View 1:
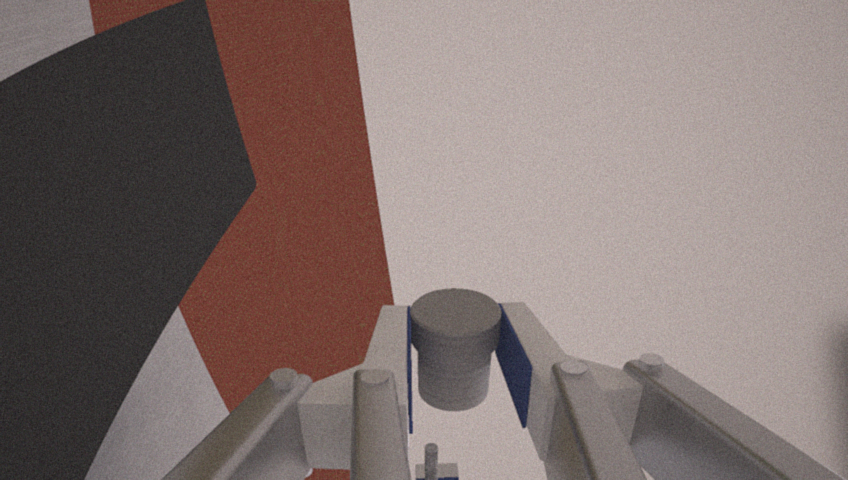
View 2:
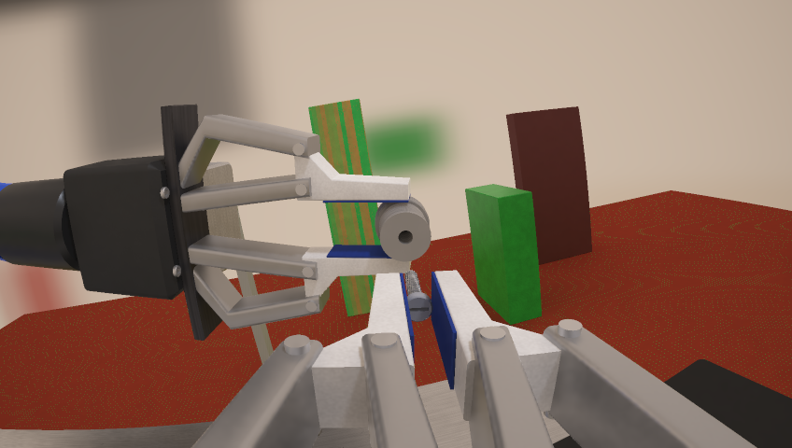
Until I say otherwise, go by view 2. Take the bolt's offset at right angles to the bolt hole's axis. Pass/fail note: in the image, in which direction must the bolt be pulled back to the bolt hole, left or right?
Right
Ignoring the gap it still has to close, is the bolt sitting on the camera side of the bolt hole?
No
